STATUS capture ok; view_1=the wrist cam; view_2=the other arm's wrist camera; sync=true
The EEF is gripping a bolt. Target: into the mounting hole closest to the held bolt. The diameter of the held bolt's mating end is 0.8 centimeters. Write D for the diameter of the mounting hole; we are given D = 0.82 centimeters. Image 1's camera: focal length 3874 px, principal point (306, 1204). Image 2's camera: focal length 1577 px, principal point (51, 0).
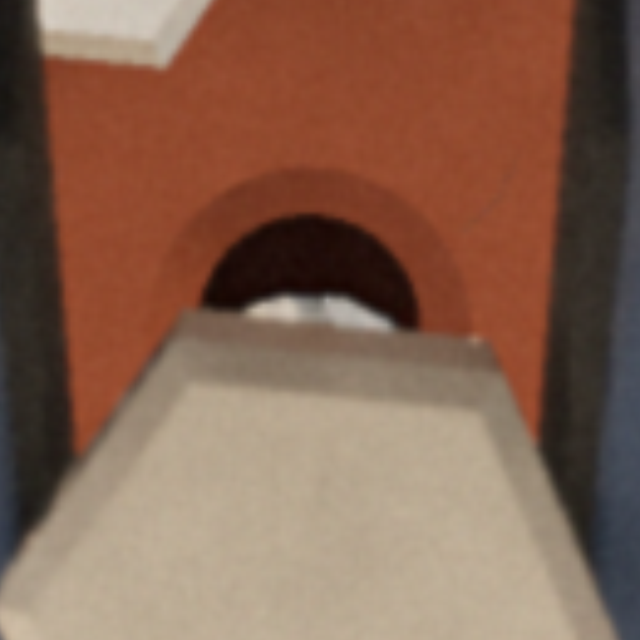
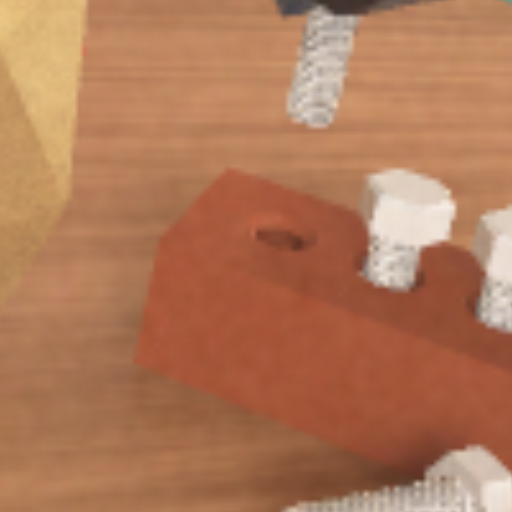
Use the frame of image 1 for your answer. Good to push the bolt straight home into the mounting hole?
Yes. It's lined up and straight, so push it straight in.
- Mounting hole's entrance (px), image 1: (308, 337)
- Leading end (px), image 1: (307, 424)
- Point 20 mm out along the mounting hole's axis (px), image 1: (309, 420)
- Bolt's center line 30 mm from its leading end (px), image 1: (309, 609)
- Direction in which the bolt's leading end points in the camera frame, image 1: [0.00, -0.33, 0.94]
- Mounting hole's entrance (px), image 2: (281, 230)
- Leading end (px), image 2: (309, 115)
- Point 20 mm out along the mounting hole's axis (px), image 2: (307, 121)
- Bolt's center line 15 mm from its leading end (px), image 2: (330, 28)
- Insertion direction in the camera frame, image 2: [-0.15, 0.92, 0.36]
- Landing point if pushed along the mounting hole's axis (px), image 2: (281, 230)
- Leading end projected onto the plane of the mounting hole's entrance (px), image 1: (307, 336)
